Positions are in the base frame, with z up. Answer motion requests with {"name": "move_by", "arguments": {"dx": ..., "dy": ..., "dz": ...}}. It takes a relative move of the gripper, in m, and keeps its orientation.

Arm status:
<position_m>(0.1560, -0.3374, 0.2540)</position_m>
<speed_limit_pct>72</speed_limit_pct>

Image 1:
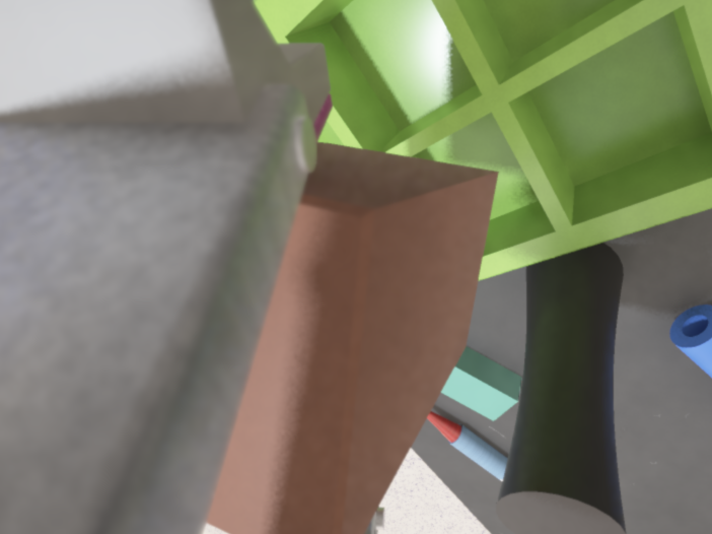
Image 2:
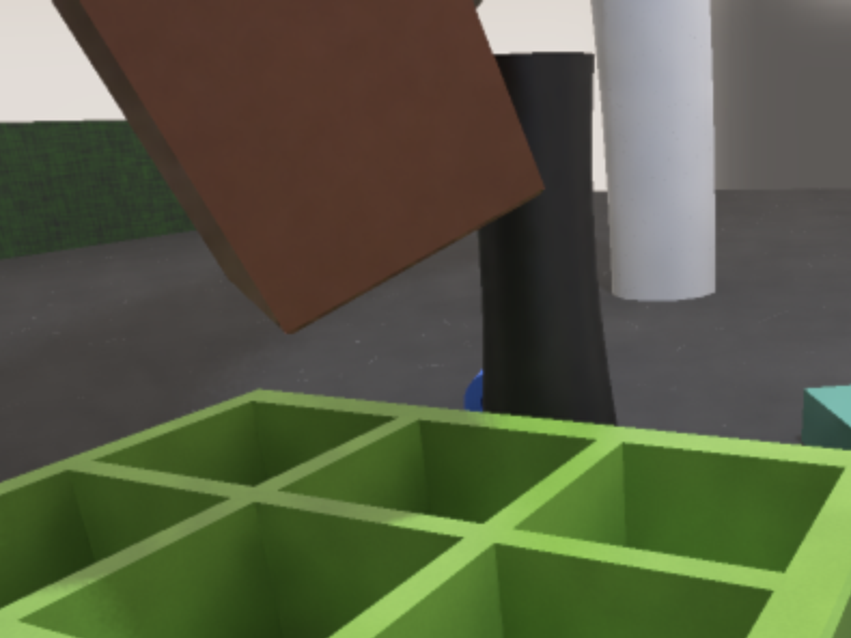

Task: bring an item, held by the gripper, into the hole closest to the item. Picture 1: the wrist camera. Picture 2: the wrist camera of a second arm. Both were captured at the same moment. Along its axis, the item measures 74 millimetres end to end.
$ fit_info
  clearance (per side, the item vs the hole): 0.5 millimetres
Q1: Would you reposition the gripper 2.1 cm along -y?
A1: {"name": "move_by", "arguments": {"dx": 0.0000, "dy": -0.0210, "dz": 0.0000}}
